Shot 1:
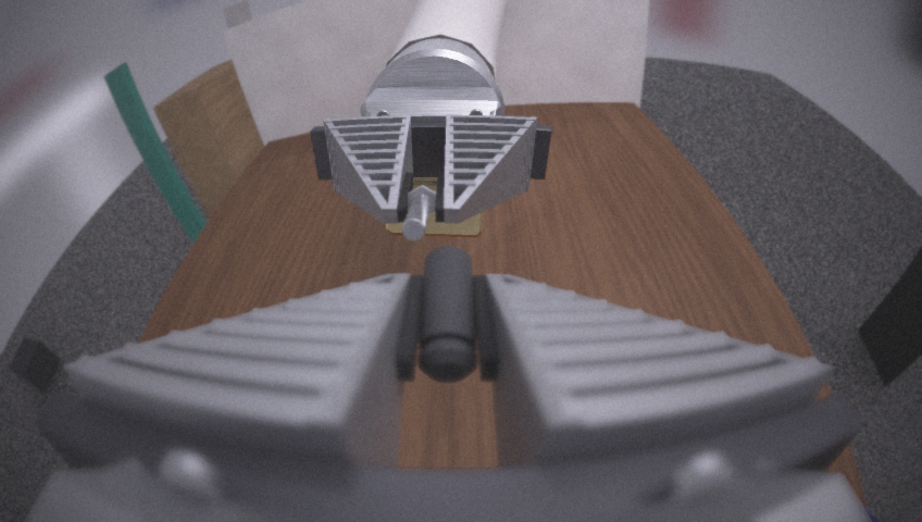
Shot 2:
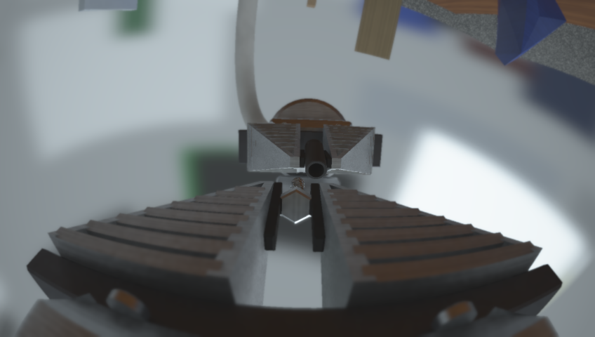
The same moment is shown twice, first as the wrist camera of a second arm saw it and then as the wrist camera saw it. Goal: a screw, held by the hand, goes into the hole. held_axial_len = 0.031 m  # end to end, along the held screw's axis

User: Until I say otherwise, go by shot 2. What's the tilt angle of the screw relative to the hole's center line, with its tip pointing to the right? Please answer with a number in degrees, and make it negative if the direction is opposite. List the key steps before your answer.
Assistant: Tip at [297, 183]
30 mm back along its center line: [295, 206]
If it were straight, that would be at [295, 242]
The difference has a component of 1.9 px to the right
At about 3.82 px/mm, that's 1.9 / 3.82 = 0.5 mm
Its rear end leans asin(0.5 / 30) = 1° that way, so its tip points to the left
Final answer: -1
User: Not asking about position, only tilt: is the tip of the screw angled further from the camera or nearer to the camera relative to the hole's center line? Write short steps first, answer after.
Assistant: If it were straight, the screw would be seen about 33° from end-on
It's seen about 11° from end-on
Its rear end leans 33 - 11 = 22° nearer to the camera, so its tip points further from the camera
Final answer: Further
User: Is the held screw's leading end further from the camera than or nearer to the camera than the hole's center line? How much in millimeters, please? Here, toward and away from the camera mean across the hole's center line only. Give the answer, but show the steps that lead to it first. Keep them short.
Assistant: Tip at [297, 183], hole at [316, 170]
Gap along the axis ≈ 8.8 mm
Pushed straight in, it lands at [298, 171]
Its miss has a component of 0.8 px further from the camera
Scale that way ≈ 2.15 px/mm
Offset = 0.8 / 2.15 = 0.4 mm
Final answer: Further, 0.4 mm
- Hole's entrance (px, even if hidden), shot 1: [448, 262]
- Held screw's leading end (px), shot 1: [413, 230]
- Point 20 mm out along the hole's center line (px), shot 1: [449, 203]
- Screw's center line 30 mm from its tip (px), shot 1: [422, 200]
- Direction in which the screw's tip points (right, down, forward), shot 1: [0.04, 0.36, -0.93]
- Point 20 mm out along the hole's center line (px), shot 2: [319, 199]
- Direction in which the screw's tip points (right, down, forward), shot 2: [0.02, -0.13, 0.99]
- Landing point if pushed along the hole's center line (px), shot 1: [409, 259]
